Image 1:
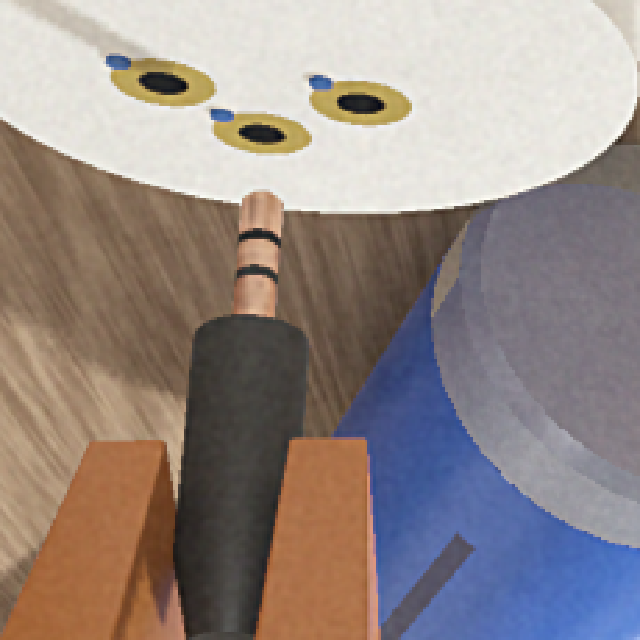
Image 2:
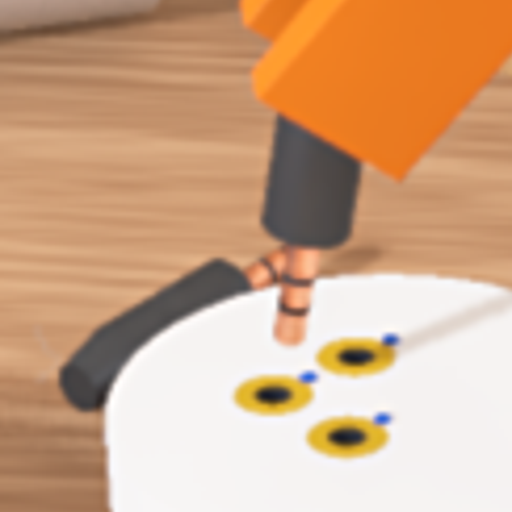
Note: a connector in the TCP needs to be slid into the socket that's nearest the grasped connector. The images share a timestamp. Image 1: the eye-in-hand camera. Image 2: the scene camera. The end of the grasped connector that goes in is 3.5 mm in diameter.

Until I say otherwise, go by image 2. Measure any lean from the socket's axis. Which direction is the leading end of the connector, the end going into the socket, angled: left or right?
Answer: left

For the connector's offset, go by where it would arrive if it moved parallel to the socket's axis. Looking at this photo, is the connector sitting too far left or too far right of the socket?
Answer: It's sitting too far right.

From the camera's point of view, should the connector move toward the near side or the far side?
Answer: Toward the far side.

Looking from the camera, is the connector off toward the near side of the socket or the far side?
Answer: Near side

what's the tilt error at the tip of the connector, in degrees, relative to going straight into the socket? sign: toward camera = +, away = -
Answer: -2.2°

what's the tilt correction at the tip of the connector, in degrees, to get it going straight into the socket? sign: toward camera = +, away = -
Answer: +2.2°
